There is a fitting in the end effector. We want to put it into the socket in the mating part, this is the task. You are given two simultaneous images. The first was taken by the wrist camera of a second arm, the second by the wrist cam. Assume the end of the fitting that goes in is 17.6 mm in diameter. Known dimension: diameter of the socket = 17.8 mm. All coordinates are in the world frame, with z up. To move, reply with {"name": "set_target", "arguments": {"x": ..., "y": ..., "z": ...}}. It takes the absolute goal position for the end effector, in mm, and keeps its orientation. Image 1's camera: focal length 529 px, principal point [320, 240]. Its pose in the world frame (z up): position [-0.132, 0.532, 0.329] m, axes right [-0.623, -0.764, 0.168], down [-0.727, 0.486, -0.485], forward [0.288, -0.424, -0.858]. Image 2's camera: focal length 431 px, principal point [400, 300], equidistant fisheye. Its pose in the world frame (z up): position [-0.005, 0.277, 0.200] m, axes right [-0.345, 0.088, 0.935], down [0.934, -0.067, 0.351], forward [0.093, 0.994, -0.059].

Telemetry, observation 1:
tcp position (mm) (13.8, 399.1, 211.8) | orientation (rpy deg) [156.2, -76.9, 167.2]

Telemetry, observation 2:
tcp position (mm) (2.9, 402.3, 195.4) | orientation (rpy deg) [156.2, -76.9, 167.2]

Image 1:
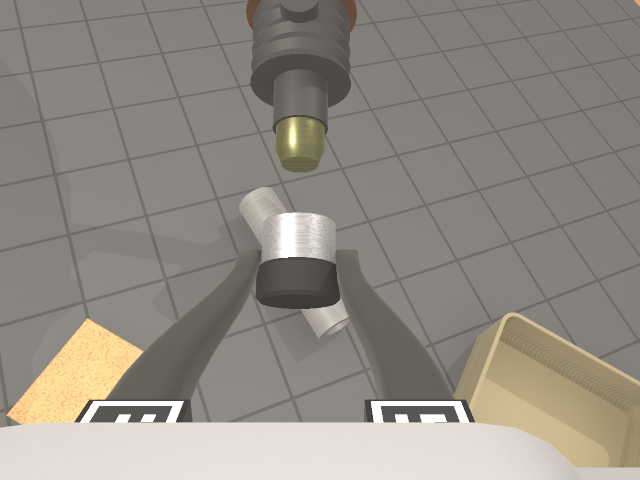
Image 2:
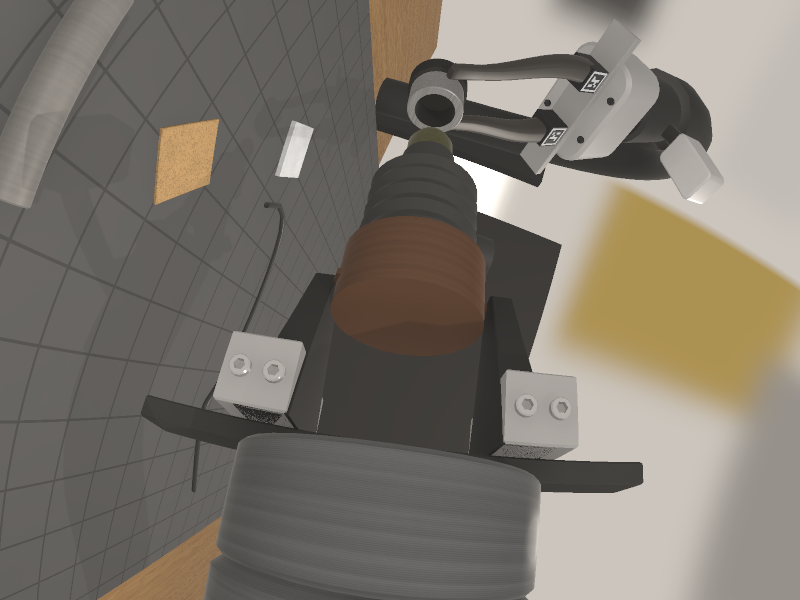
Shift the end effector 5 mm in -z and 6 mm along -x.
{"name": "set_target", "arguments": {"x": -3.1, "y": 402.3, "z": 190.4}}
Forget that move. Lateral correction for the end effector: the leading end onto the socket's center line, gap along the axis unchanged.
{"name": "set_target", "arguments": {"x": 2.9, "y": 402.3, "z": 195.4}}
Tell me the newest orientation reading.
[156.2, -76.9, 167.2]
